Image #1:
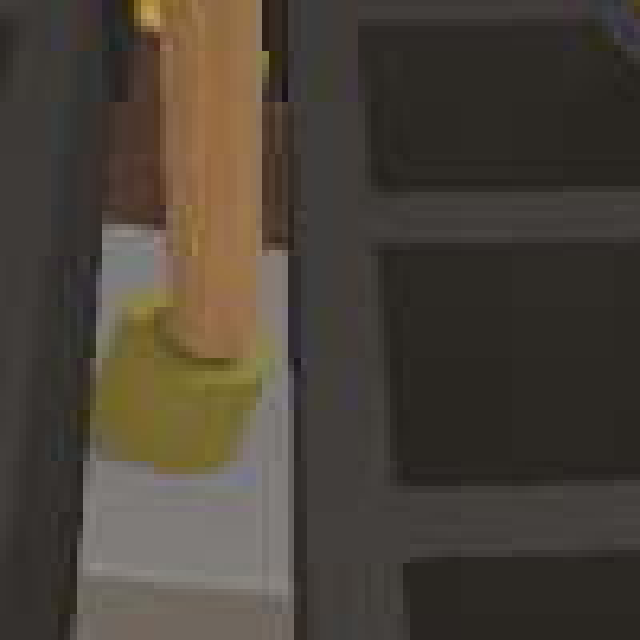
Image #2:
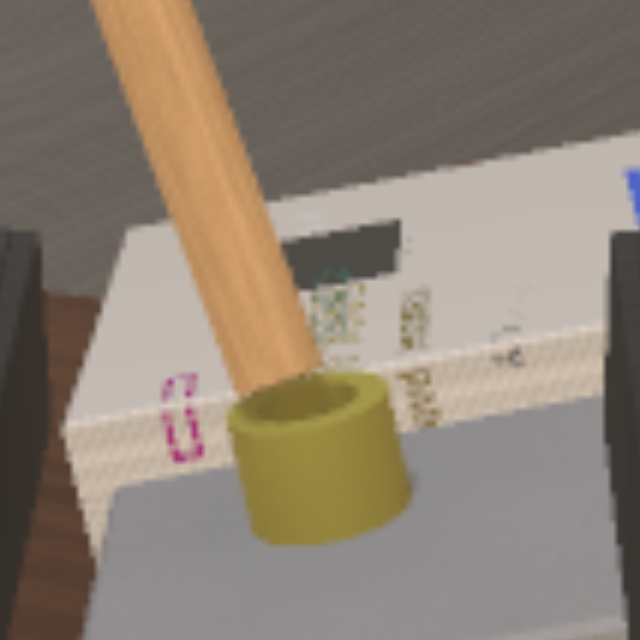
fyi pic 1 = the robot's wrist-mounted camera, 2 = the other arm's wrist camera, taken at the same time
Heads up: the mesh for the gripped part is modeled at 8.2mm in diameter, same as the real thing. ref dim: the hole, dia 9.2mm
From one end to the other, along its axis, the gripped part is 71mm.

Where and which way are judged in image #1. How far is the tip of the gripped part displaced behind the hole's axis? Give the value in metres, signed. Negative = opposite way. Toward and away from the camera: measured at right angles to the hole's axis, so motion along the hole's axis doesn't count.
-0.001

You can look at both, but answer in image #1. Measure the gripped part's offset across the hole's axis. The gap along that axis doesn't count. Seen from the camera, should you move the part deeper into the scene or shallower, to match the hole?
Deeper

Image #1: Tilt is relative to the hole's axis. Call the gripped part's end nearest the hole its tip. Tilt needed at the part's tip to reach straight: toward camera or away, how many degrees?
Toward, 16°

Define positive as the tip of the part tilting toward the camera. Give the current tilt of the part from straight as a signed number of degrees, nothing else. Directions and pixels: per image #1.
-16

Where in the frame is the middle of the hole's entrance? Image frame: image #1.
(196, 335)

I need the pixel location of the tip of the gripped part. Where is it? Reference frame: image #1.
(216, 326)

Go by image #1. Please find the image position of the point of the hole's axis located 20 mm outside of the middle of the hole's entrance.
(261, 154)

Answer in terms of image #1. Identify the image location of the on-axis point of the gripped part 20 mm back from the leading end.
(213, 161)

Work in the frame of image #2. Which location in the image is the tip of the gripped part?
(281, 382)

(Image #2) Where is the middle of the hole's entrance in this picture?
(306, 402)

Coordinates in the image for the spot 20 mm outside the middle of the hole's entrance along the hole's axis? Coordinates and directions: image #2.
(258, 189)

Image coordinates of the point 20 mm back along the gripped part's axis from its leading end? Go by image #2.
(202, 169)

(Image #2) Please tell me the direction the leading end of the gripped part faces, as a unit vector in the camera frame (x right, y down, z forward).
[0.34, 0.94, -0.03]

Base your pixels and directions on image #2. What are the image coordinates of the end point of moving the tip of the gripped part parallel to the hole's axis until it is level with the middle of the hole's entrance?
(287, 409)

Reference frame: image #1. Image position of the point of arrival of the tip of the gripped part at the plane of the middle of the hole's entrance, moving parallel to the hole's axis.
(208, 348)

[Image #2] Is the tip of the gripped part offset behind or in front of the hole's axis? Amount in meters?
0.001 m in front
